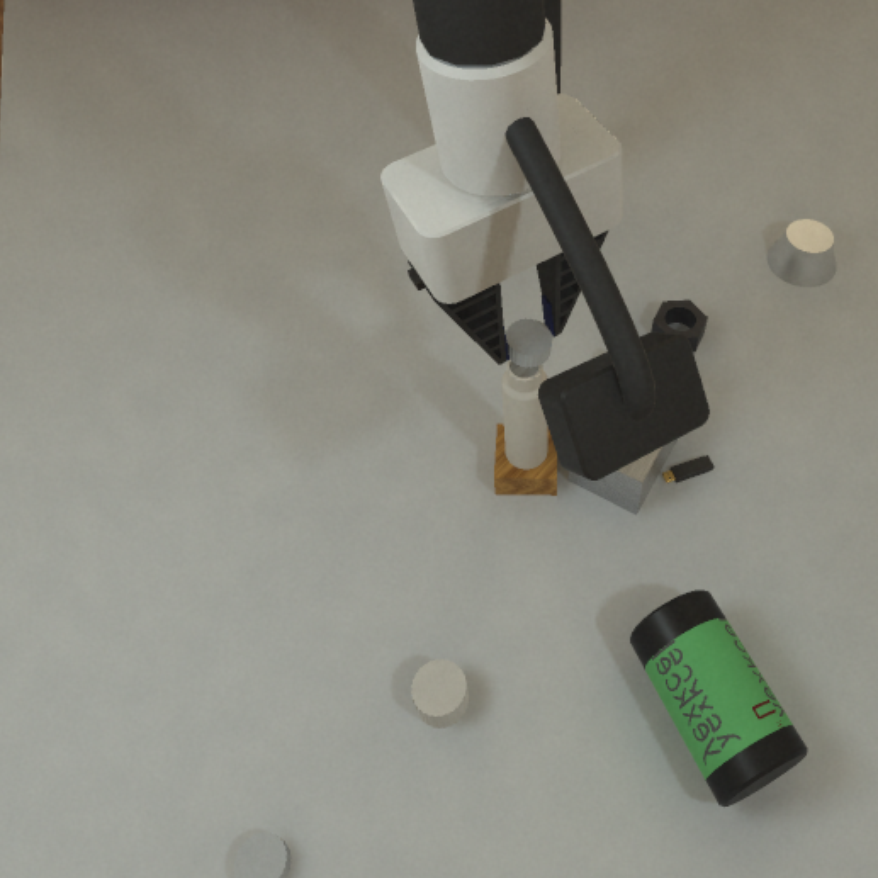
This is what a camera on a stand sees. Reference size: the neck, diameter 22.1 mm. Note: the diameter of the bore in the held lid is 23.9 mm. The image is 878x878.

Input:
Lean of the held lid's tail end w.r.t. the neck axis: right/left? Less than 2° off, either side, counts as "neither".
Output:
Right
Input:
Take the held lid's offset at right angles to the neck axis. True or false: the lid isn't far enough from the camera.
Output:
True
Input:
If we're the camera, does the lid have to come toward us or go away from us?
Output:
away from us
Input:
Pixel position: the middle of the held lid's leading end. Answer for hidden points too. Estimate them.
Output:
(527, 348)
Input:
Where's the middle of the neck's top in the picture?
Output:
(524, 365)
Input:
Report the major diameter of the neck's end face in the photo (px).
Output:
34
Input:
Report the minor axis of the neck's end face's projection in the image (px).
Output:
28
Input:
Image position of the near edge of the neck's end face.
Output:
(524, 379)
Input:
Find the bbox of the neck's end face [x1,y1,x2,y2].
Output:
[507, 352, 541, 379]
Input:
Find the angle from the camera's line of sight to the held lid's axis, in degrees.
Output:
38
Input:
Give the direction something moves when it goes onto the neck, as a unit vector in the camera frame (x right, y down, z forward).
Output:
[-0.01, 0.64, 0.76]
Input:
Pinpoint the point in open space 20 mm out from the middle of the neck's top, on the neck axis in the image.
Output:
(523, 346)
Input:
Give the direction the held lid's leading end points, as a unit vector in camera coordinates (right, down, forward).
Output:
[-0.12, 0.65, 0.75]
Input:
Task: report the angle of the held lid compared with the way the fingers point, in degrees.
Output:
10
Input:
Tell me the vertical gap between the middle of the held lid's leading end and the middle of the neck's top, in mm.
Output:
22
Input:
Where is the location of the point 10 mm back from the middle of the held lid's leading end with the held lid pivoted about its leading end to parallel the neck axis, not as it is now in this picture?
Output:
(527, 338)
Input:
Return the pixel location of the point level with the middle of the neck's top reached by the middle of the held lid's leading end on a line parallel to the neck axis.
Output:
(527, 371)
